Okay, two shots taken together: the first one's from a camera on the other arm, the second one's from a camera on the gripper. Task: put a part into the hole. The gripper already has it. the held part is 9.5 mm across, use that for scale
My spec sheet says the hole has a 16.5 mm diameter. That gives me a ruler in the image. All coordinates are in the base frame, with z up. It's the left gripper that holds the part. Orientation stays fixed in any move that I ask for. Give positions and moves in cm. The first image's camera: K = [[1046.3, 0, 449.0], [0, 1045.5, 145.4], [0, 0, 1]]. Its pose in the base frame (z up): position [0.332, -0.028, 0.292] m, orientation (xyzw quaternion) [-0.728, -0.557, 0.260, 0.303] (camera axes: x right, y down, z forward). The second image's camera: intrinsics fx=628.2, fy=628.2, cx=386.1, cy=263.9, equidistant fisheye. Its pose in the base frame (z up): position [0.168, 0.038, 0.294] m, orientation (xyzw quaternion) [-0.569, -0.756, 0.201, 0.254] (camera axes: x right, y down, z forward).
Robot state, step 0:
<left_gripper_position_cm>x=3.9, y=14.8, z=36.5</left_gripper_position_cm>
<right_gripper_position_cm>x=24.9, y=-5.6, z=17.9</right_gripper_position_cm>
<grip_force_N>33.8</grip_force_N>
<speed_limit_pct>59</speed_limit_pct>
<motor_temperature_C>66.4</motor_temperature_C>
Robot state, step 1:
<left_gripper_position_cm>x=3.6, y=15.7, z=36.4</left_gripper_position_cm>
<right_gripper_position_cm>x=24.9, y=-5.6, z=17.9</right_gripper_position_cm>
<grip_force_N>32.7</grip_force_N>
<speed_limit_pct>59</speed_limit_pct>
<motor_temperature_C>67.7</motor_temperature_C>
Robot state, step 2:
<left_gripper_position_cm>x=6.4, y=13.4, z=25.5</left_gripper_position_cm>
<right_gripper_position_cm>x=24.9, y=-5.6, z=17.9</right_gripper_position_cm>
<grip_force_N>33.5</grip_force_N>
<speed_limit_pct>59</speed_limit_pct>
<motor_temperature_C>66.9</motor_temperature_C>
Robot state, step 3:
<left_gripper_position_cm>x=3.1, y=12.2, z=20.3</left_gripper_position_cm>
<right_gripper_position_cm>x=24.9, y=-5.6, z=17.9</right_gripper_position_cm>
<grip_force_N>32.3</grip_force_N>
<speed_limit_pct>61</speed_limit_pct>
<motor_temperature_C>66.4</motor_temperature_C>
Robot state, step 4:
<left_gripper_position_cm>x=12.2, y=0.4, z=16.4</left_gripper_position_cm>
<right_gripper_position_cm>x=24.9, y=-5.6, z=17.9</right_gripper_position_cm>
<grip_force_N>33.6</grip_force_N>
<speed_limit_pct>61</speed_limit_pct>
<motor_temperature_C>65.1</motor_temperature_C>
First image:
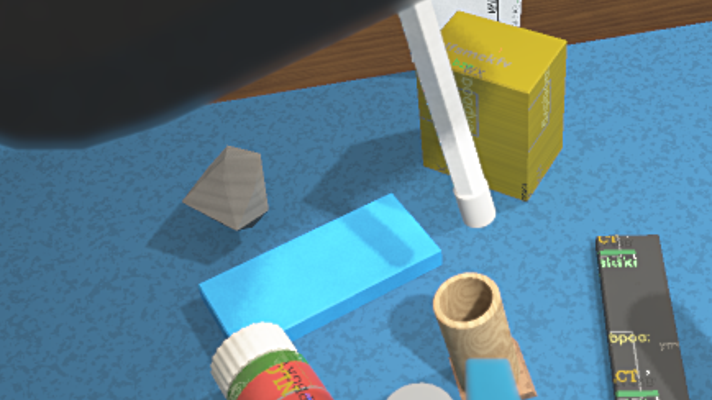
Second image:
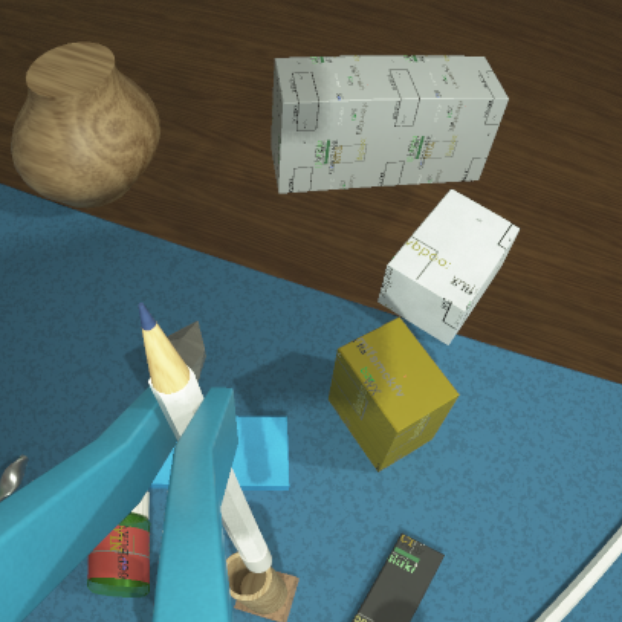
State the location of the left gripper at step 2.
x=6.4, y=13.4, z=25.5
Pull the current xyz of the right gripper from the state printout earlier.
x=24.9, y=-5.6, z=17.9
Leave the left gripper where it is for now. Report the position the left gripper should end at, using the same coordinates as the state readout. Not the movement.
x=12.2, y=0.4, z=16.4
